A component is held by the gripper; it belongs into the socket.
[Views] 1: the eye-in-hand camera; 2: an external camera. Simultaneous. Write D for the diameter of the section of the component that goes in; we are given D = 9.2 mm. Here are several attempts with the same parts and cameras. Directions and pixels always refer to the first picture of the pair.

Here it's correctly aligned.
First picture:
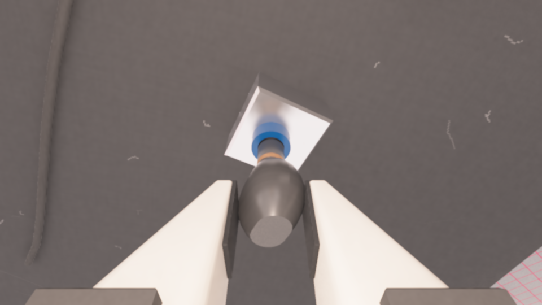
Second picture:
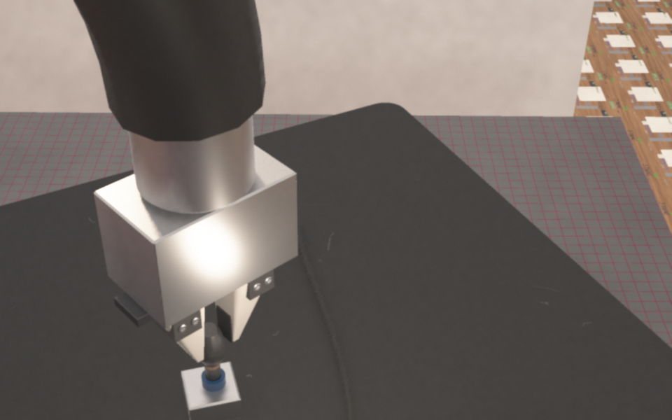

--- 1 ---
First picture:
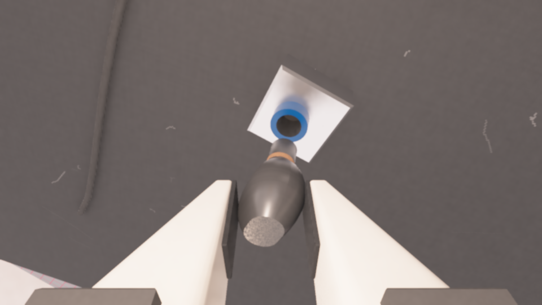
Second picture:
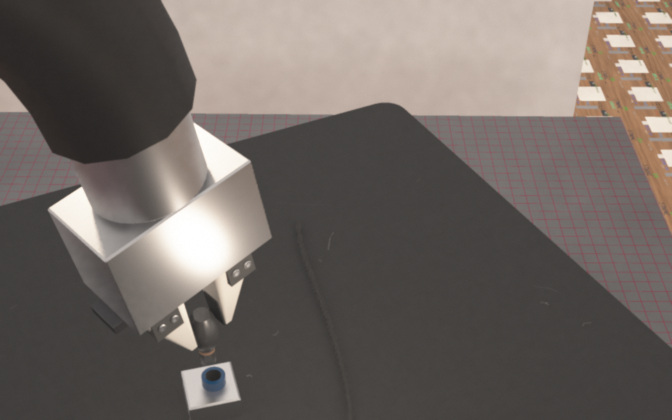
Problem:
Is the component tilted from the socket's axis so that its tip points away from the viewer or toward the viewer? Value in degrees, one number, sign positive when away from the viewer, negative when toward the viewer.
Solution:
-2

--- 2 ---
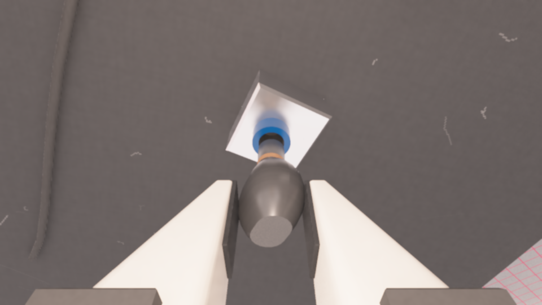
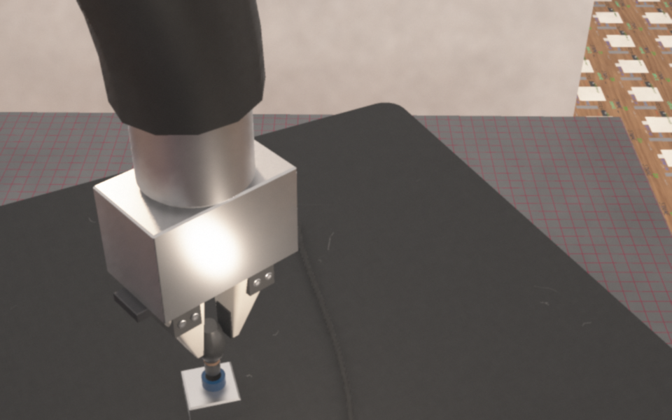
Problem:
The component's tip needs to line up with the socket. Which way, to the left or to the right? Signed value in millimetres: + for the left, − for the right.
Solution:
0.0
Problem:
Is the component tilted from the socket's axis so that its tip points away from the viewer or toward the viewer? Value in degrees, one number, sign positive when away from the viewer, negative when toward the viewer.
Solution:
0

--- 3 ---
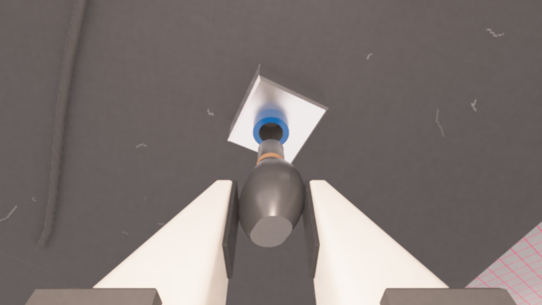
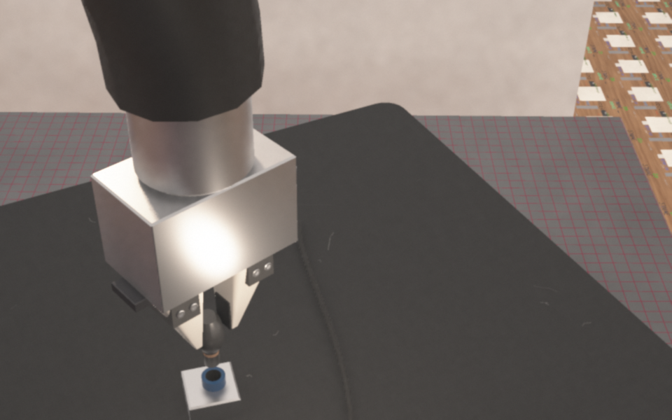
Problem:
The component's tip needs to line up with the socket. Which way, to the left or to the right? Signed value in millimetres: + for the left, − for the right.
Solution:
0.0
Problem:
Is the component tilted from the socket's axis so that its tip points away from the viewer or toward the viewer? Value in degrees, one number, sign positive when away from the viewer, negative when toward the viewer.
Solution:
0

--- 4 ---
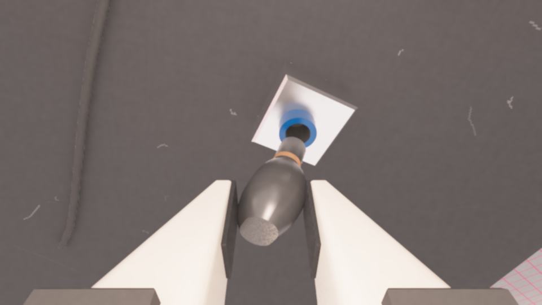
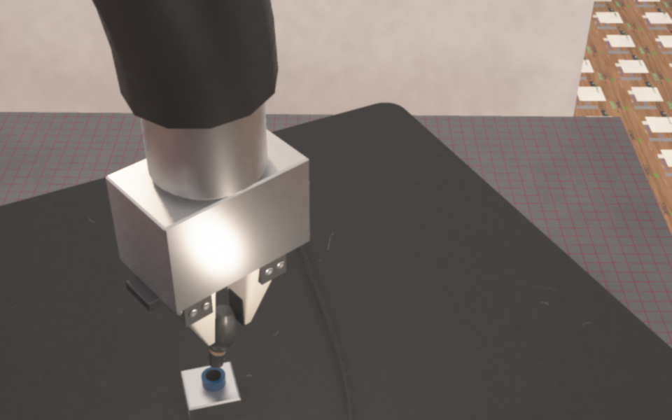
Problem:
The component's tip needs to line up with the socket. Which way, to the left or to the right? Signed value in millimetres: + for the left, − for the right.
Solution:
-2.0
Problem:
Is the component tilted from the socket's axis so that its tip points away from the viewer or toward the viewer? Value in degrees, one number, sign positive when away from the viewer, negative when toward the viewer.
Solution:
-1

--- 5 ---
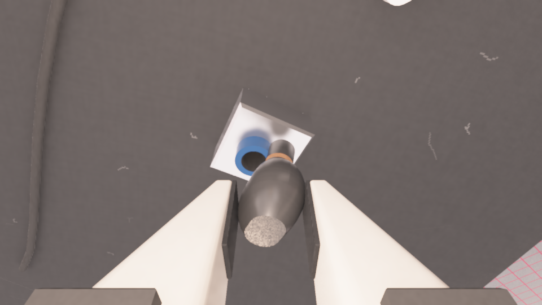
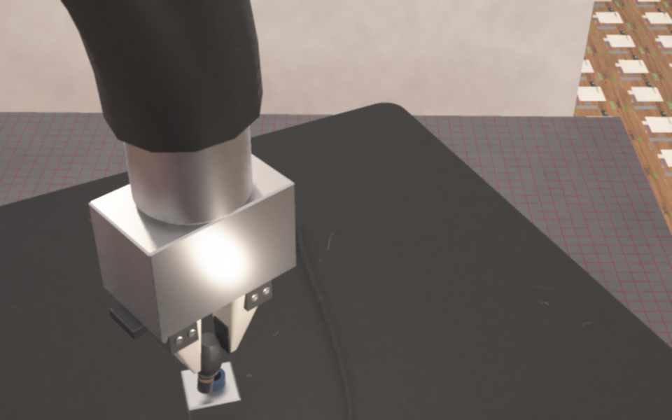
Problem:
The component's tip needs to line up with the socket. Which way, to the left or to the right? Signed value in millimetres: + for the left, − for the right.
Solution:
10.1
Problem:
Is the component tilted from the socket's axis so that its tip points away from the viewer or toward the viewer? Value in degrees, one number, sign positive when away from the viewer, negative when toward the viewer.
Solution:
0
